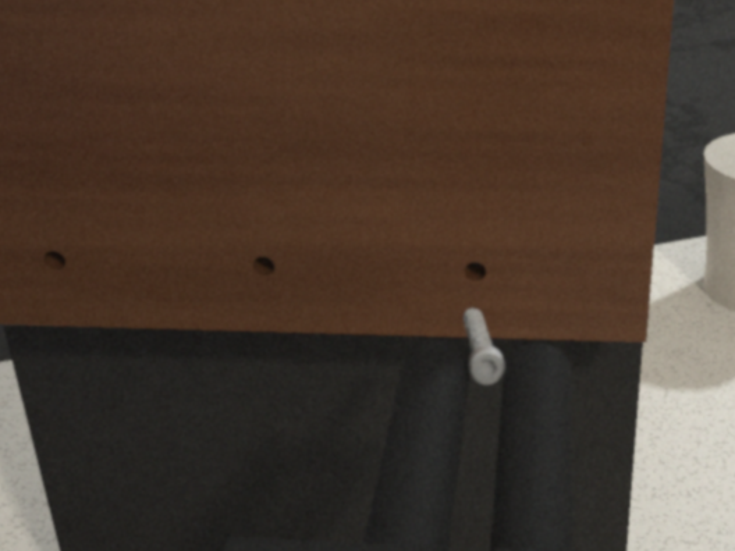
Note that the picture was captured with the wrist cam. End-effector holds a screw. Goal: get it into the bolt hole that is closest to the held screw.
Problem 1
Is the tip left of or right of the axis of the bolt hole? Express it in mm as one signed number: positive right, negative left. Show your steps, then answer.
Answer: Tip at (472, 317), bolt hole at (475, 271)
Gap along the axis ≈ 18.4 mm
Pushed straight in, it lands at (480, 258)
Its miss has a component of 3.4 px right
Scale that way ≈ 5.99 px/mm
Offset = 3.4 / 5.99 = 0.6 mm
Final answer: 0.6
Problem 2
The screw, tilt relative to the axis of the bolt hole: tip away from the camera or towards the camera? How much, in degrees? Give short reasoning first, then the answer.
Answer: If it were straight, the screw would be seen about 33° from end-on
It's seen about 16° from end-on
Its tail end leans 33 - 16 = 17° towards the camera, so its tip points away from the camera
Final answer: 17 degrees away
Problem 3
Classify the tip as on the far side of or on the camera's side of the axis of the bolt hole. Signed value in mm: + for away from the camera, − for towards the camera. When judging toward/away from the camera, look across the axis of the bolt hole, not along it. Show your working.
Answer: Tip at (472, 317), bolt hole at (475, 271)
Gap along the axis ≈ 18.4 mm
Pushed straight in, it lands at (480, 258)
Its miss has a component of 14.0 px towards the camera
Scale that way ≈ 5.19 px/mm
Offset = 14.0 / 5.19 = 2.7 mm
Final answer: -2.7
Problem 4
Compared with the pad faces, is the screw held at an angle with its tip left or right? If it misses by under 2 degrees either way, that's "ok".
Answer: left
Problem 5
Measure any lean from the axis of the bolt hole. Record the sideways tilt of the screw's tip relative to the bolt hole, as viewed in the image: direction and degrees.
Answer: Left, 6°
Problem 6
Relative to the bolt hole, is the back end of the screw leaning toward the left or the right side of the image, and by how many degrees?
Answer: Toward the right side, 6 degrees
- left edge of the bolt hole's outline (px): (464, 270)
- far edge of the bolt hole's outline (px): (474, 281)
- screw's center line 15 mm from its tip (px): (480, 345)
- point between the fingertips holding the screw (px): (487, 366)
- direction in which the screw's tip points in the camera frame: [-0.11, -0.20, 0.97]
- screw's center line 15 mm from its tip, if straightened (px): (465, 374)
